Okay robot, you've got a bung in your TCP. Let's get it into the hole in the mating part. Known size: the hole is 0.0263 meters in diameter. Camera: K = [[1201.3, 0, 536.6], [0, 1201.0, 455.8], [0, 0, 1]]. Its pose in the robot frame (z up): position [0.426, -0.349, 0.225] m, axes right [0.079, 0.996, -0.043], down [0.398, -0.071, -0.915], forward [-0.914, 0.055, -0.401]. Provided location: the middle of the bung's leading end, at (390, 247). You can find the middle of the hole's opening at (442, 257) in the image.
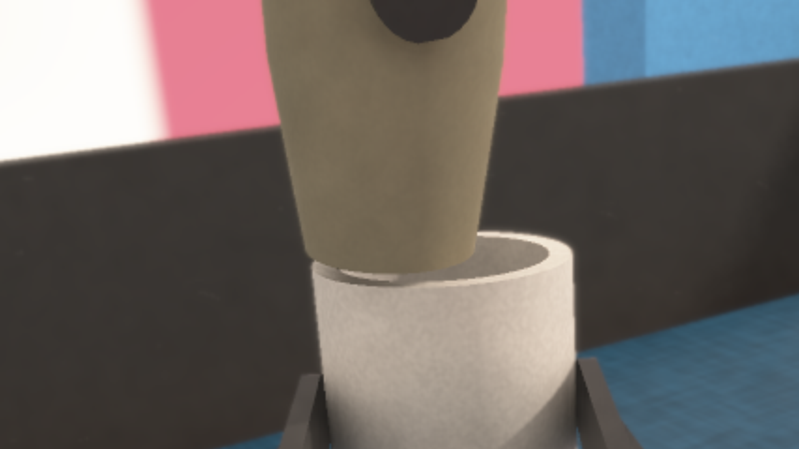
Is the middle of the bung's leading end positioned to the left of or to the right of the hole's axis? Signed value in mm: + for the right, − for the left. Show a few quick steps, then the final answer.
Tip at (390, 247), hole at (442, 257)
Gap along the axis ≈ 2.6 mm
Pushed straight in, it lands at (392, 269)
Its miss has a component of 50.9 px to the left
Scale that way ≈ 8.33 px/mm
Offset = 50.9 / 8.33 = 6.1 mm
So: -6.1
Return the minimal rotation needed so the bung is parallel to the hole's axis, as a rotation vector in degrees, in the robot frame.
[4, -6, 0]
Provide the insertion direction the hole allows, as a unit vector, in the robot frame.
[0.04, -0.01, -1.00]
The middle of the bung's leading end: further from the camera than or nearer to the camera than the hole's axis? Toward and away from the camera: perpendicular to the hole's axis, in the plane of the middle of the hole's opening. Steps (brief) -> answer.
Tip at (390, 247), hole at (442, 257)
Gap along the axis ≈ 2.6 mm
Pushed straight in, it lands at (392, 269)
Its miss has a component of 9.1 px nearer to the camera
Scale that way ≈ 1.74 px/mm
Offset = 9.1 / 1.74 = 5.2 mm
So: Nearer
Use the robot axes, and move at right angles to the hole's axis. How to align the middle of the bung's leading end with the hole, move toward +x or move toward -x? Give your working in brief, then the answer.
Move to the right ≈ 6.1 mm, along [-0.03, 1.00, -0.01]
Move further from the camera ≈ 5.2 mm, along [-1.00, -0.03, -0.04]
x: 6.1 × -0.03 + 5.2 × -1.0 = -5.4 mm
So: -x
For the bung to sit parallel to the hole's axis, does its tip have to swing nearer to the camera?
Yes
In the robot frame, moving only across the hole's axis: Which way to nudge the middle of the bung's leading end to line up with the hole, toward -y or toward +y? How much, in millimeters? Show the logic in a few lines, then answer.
Move to the right ≈ 6.1 mm, along [-0.03, 1.00, -0.01]
Move further from the camera ≈ 5.2 mm, along [-1.00, -0.03, -0.04]
y: 6.1 × 1.0 + 5.2 × -0.03 = 5.9 mm
So: +y, 5.9 mm
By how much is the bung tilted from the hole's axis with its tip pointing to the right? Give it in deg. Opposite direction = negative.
-4
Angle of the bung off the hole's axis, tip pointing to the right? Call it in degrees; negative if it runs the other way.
-4
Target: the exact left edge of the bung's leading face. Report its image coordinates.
(305, 247)
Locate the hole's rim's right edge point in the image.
(548, 250)
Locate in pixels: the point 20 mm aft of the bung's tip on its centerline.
(386, 71)
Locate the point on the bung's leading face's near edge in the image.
(390, 274)
